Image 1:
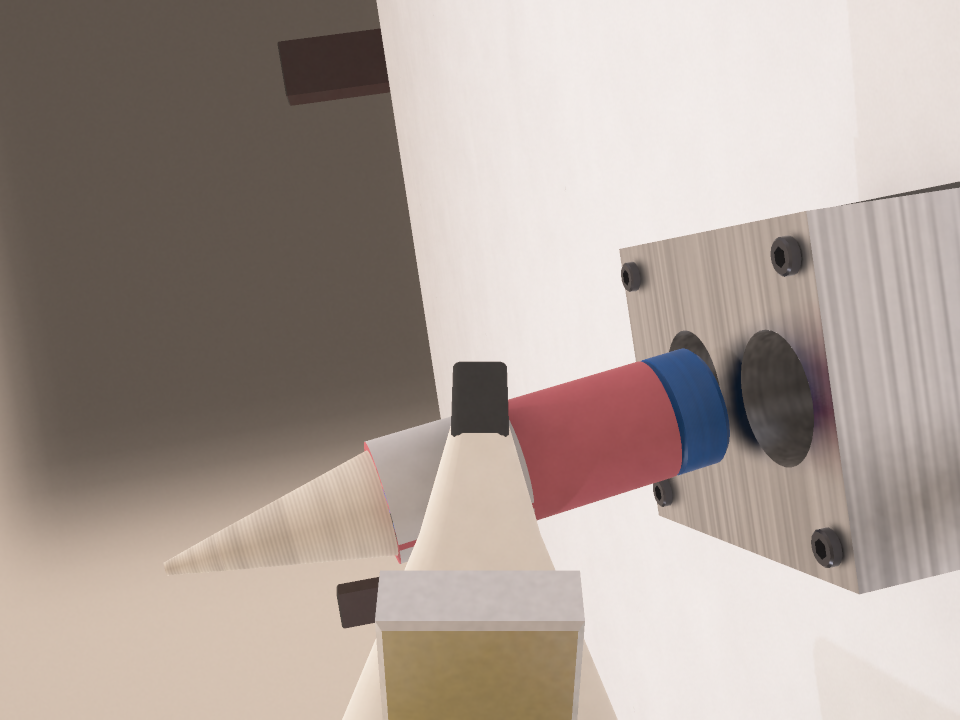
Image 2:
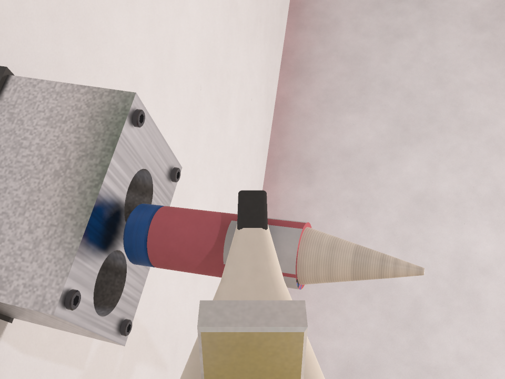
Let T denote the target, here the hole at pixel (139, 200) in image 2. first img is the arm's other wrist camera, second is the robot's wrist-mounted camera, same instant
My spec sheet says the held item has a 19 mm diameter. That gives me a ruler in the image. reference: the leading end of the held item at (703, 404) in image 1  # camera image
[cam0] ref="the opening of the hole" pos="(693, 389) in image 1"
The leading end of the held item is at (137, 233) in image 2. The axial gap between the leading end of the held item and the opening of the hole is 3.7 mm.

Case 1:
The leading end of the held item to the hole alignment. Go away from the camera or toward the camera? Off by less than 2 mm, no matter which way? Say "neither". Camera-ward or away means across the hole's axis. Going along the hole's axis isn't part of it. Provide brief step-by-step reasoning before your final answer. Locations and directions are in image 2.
Image 2: leading end at (137, 233), hole at (139, 200)
Image 1: leading end at (703, 404), hole at (693, 389)
Let g be the gap along the axis, d the offset away from image 2's camera, and s the offset downward in image 2
s ≈ 10.4 mm
In image 2 it looks 1.5 mm out along the axis: 0.91 g + 0.41 d - 0.01 s = 1.5
In image 1 it looks 2.6 mm across the axis (down is positive): -0.99 d - 0.16 s = 2.6
Solving: g = 3.7 mm, d = -4.3 mm
=> Away

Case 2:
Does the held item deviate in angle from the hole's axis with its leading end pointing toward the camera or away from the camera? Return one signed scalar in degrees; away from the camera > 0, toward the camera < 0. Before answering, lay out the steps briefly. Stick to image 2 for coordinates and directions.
Leading end at (137, 233)
50 mm back along its center line: (293, 254)
If it were straight, that would be at (295, 265)
The difference has a component of 2.4 px toward the camera
At about 0.52 px/mm, that's 2.4 / 0.52 = 4.6 mm
Its back end leans asin(4.6 / 50) = 5° that way, so its leading end points away from the camera
=> 5
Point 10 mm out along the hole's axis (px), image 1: (639, 399)
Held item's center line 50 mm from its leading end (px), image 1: (402, 496)
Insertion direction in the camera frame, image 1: [0.96, -0.17, 0.24]
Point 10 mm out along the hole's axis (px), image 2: (168, 205)
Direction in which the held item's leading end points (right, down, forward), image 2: [-0.94, -0.09, 0.32]
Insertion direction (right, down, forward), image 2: [-0.96, -0.17, 0.24]
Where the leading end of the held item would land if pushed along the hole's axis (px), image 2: (127, 231)
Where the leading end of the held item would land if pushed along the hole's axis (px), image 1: (724, 400)

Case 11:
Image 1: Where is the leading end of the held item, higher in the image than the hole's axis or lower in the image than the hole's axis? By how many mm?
Lower, 2.7 mm

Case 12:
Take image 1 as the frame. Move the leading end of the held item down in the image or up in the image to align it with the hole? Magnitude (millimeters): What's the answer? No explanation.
Up, 2.7 mm
